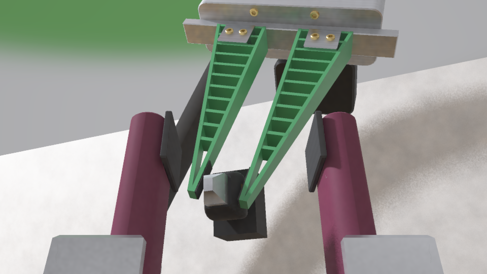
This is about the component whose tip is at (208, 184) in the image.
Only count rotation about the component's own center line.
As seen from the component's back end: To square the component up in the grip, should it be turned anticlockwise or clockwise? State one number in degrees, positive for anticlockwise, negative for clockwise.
+16
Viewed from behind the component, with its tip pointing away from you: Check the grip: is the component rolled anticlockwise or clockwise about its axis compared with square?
Clockwise
